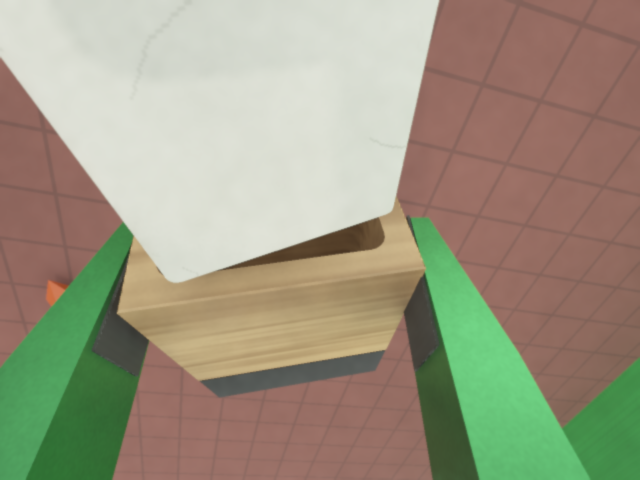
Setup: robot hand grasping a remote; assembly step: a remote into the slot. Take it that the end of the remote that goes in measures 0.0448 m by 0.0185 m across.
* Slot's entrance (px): [271, 223]
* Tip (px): [276, 212]
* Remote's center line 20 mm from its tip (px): [260, 123]
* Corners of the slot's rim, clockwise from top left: [165, 201], [365, 178], [389, 247], [153, 279]
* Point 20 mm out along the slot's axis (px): [257, 148]
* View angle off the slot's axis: 40 degrees
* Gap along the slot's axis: 5.8 mm
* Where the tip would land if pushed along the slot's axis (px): [279, 230]
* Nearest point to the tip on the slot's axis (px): [268, 205]
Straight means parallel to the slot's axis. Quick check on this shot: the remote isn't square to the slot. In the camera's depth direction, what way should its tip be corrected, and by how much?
Away from the camera, 2°
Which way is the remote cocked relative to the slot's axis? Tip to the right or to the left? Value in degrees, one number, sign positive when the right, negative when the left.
1
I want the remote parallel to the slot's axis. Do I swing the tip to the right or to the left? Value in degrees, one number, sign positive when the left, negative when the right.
1
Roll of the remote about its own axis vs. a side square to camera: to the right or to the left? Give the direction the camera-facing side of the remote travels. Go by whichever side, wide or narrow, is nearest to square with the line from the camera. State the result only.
Right
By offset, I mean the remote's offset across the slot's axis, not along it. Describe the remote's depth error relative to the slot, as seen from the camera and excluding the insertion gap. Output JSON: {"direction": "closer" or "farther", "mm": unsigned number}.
{"direction": "closer", "mm": 2.3}
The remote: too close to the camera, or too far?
Too close
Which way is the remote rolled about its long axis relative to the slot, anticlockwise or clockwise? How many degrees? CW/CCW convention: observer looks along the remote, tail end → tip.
13 degrees anticlockwise
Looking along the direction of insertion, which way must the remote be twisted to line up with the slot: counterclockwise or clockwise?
clockwise
